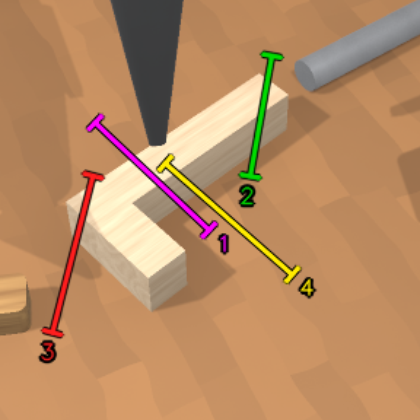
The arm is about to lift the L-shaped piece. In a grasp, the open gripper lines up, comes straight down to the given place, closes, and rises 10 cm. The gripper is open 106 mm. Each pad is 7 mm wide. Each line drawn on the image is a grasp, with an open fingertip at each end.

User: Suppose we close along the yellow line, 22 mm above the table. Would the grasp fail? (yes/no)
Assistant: yes
